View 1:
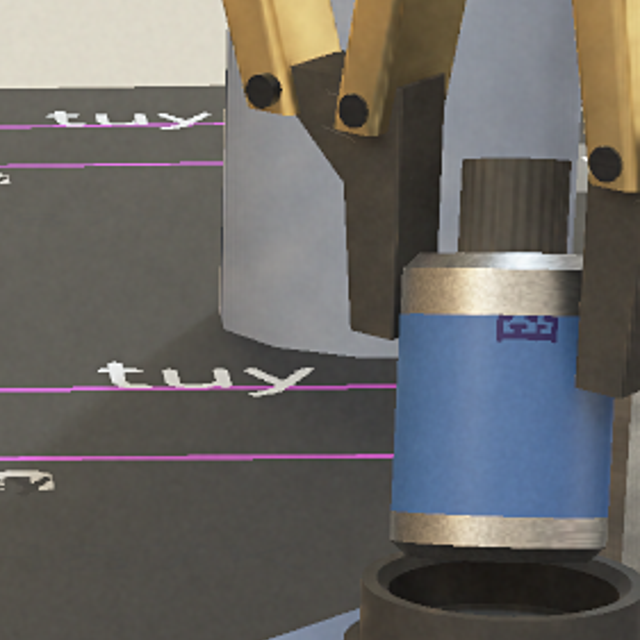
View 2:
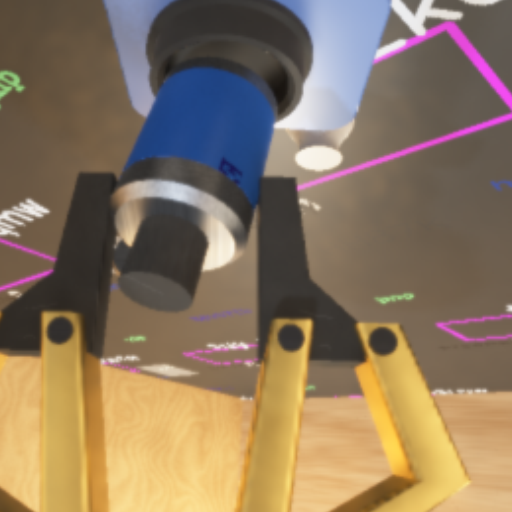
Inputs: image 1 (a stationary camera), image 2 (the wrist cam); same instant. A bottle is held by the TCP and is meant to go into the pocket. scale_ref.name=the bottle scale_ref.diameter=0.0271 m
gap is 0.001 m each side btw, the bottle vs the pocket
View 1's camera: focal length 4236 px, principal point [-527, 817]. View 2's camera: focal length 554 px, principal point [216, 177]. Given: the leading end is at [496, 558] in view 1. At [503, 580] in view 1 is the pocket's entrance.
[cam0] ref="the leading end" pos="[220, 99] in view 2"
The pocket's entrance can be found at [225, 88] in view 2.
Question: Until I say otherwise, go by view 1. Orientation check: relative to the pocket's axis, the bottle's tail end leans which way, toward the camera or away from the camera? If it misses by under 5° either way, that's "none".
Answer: away
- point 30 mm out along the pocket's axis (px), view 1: [515, 353]
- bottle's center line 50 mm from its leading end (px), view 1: [516, 166]
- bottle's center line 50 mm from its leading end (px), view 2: [155, 289]
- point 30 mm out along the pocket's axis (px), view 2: [213, 205]
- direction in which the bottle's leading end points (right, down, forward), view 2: [0.23, -0.74, 0.63]
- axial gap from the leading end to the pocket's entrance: 2.9 mm
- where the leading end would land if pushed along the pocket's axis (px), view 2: [221, 89]
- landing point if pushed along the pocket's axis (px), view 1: [495, 579]
